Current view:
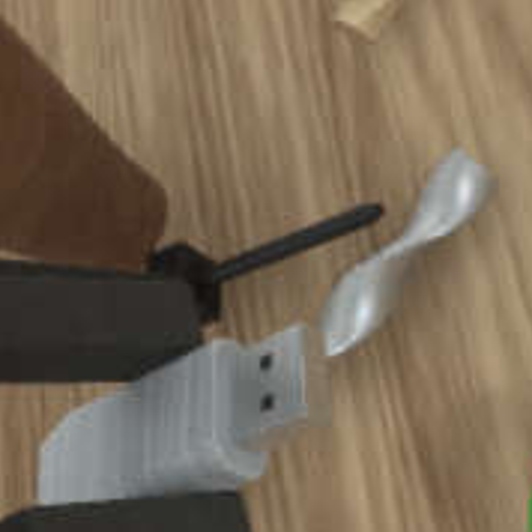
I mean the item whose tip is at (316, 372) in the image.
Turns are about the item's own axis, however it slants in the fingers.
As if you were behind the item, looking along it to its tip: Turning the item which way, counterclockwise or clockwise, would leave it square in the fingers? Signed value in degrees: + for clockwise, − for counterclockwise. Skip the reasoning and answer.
+18
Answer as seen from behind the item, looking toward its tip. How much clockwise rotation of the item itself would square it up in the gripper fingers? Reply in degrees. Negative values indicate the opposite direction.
+18
